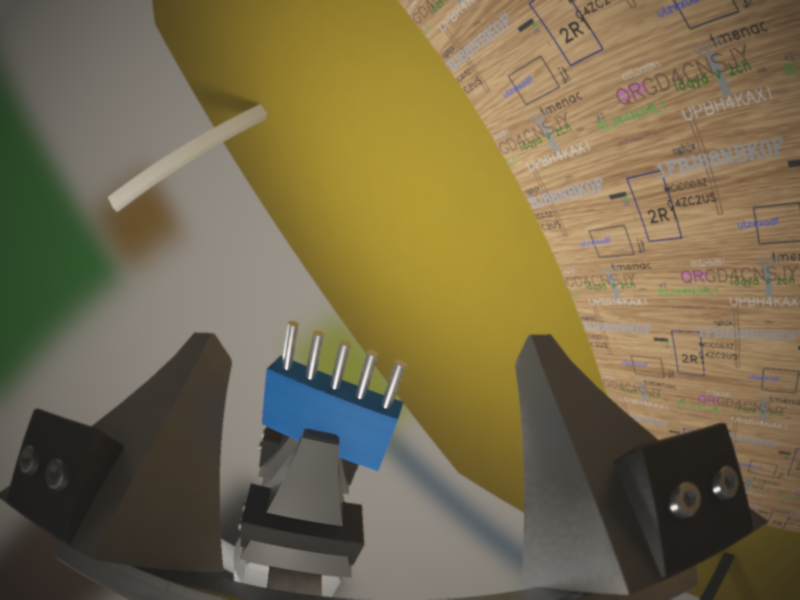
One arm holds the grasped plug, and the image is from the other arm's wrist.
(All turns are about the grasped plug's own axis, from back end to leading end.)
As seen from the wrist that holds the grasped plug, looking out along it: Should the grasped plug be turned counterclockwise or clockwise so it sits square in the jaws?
Clockwise
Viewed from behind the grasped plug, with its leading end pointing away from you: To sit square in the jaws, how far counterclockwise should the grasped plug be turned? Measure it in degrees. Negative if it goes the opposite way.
-17
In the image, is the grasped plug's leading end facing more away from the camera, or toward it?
Toward
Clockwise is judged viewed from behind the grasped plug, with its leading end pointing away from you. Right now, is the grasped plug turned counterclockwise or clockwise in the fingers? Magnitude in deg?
Counterclockwise, 17 degrees
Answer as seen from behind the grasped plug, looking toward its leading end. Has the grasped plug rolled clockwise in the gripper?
No
